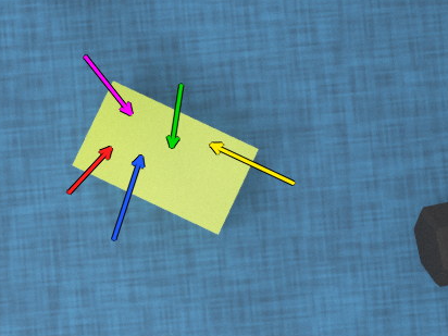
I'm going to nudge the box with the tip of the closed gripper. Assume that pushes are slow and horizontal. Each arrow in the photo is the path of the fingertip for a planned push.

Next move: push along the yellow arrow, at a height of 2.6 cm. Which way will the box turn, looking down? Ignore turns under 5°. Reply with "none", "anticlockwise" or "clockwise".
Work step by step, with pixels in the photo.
The push goes from (293, 183) to (211, 144).
In the photo, it goes mostly left.
The center of mass is at (167, 159).
The push's line passes above the center of mass.
Pushing left, above the center of mass, turns it counterclockwise.
Answer: anticlockwise
